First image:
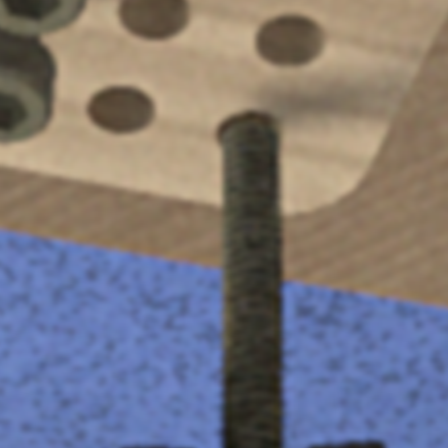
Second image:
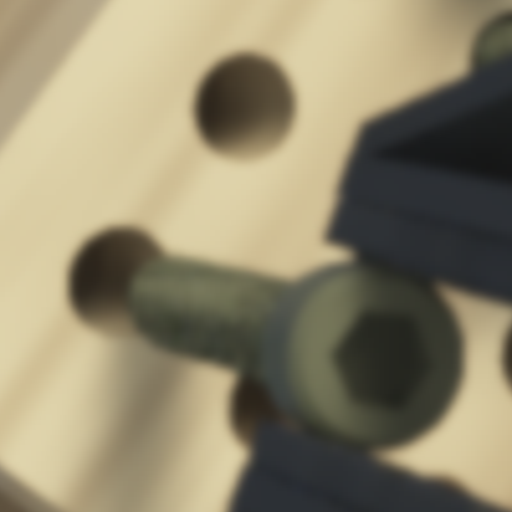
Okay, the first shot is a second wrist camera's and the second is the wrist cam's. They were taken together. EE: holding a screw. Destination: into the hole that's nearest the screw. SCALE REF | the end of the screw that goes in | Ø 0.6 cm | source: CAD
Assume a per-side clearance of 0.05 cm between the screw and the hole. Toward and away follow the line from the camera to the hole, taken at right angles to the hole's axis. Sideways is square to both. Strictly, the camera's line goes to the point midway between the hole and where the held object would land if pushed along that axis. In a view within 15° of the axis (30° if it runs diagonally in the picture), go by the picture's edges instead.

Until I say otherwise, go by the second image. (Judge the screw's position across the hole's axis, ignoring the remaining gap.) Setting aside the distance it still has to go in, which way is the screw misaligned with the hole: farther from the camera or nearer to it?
Farther
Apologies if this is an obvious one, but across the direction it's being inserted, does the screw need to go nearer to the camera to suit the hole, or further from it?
nearer
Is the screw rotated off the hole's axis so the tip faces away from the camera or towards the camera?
Away
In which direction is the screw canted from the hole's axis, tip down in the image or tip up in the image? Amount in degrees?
Down, 1°
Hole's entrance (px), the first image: [250, 134]
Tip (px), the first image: [251, 136]
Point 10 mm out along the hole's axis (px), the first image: [252, 207]
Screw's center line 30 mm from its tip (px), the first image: [252, 402]
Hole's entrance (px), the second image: [120, 281]
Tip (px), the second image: [172, 301]
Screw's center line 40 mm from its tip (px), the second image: [363, 354]
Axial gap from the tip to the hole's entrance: 2.8 mm
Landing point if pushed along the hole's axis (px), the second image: [156, 296]
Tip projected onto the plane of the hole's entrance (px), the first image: [250, 116]
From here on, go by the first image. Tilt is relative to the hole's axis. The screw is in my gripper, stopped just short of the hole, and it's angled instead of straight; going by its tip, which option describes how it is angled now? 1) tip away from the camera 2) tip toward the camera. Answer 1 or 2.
2
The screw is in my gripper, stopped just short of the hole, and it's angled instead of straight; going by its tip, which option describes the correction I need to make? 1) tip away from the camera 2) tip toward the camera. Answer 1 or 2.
1
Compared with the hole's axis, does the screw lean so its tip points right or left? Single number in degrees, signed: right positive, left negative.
1
